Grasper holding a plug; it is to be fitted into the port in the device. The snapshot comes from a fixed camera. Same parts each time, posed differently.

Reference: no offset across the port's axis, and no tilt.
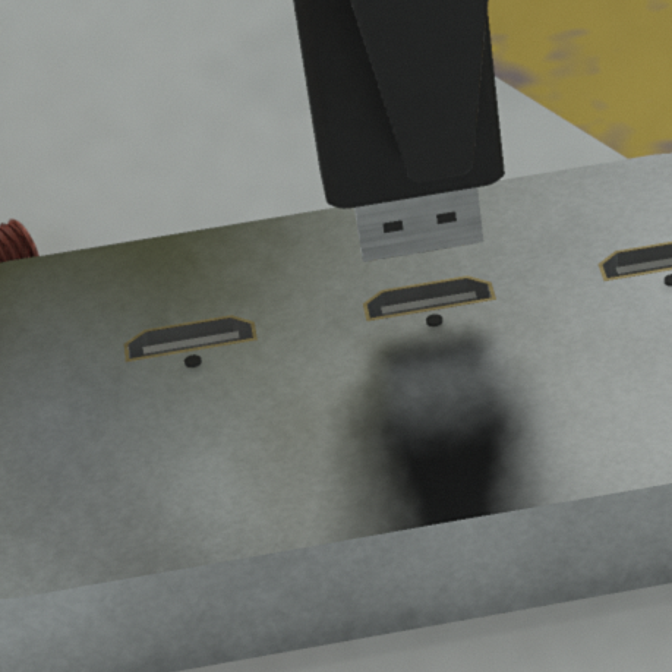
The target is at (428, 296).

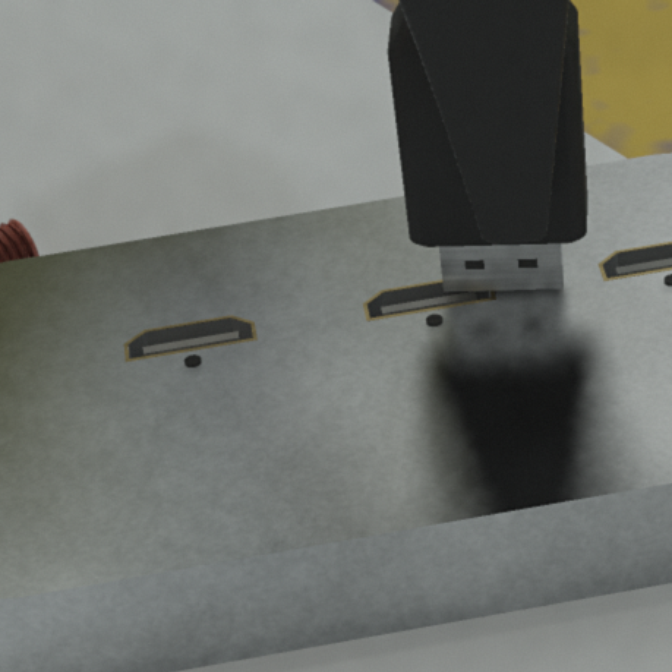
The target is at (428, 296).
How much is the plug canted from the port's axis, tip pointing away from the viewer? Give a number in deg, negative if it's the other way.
7
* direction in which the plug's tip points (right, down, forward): [0.06, 0.69, 0.72]

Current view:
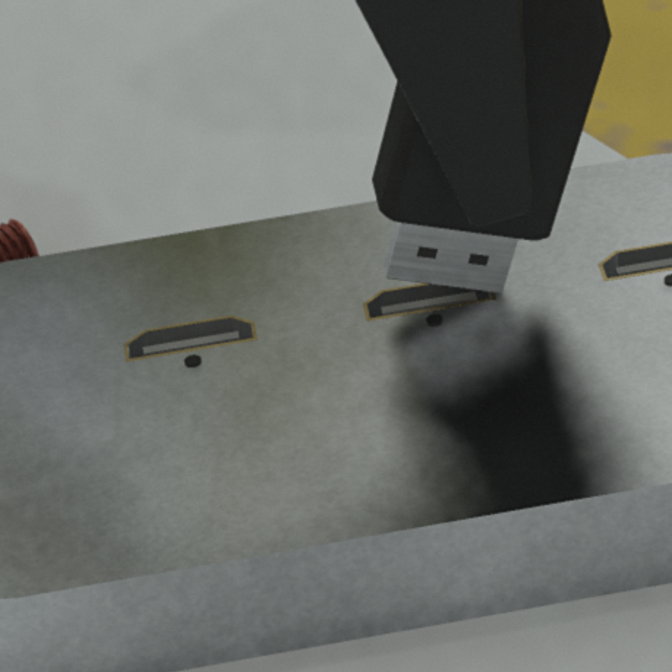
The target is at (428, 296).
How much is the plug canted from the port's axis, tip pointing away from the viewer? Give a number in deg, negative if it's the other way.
-2
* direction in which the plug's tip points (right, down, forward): [-0.26, 0.78, 0.57]

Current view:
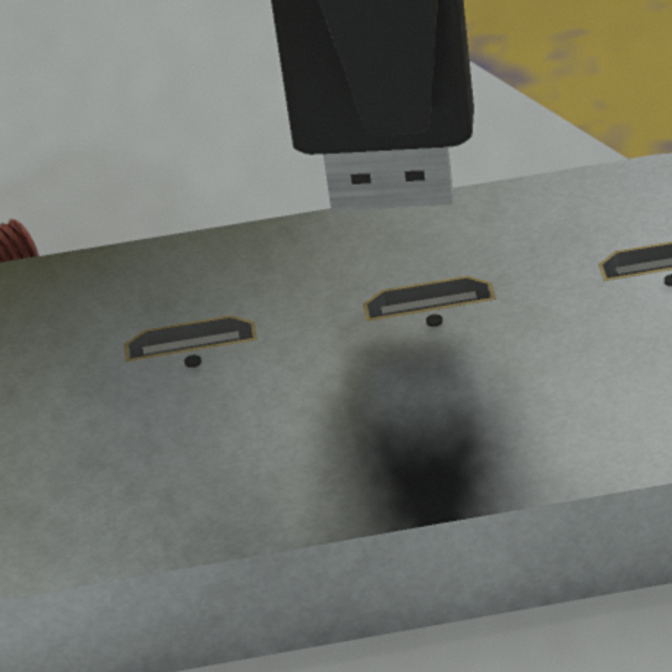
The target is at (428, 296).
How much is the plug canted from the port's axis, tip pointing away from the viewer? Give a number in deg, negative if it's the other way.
-2
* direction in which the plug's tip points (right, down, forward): [0.07, 0.78, 0.62]

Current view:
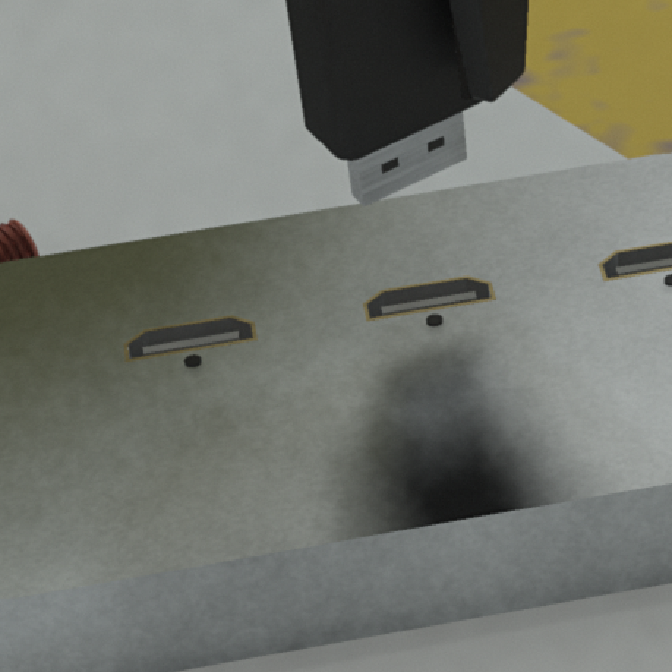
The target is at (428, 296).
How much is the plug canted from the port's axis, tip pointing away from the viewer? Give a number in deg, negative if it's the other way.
7
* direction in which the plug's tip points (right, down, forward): [0.06, 0.68, 0.73]

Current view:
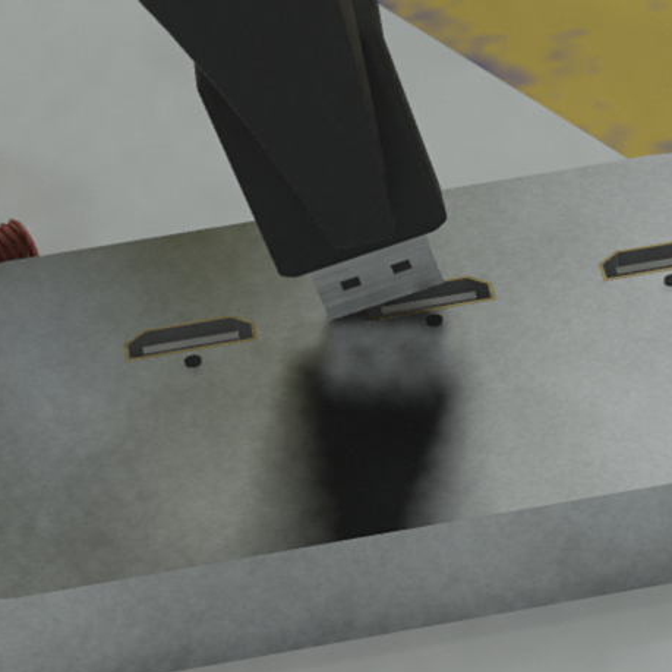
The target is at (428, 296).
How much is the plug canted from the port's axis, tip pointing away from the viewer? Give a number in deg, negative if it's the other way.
3
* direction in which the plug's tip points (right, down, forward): [0.27, 0.70, 0.66]

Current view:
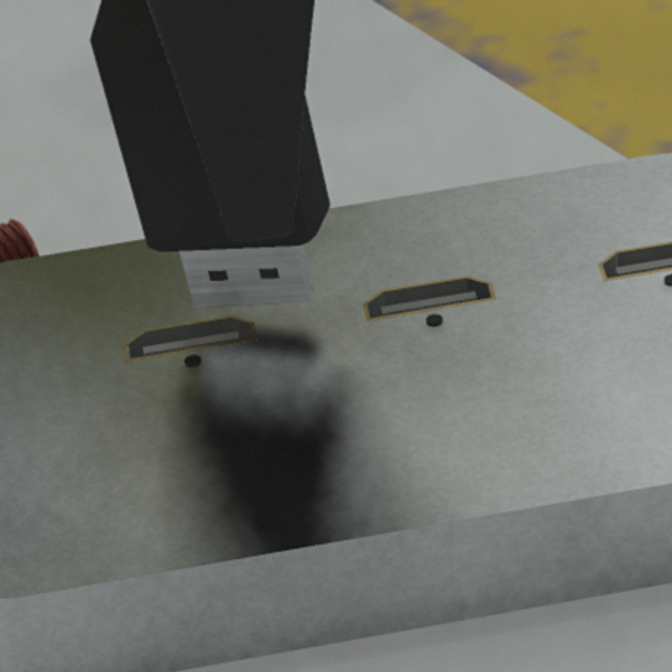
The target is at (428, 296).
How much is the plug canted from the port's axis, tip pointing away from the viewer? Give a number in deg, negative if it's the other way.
-4
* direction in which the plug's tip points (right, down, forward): [0.15, 0.80, 0.58]

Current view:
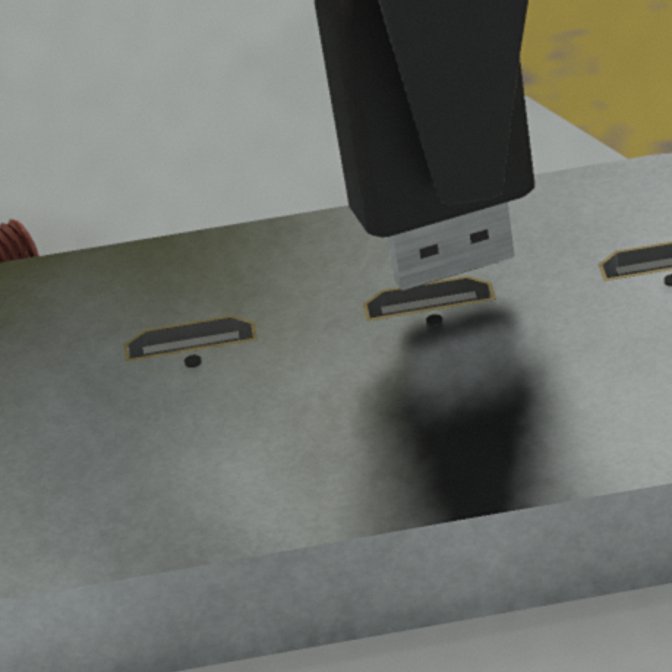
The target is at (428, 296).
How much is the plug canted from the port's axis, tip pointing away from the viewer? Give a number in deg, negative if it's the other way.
-2
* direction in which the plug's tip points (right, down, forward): [0.10, 0.78, 0.61]
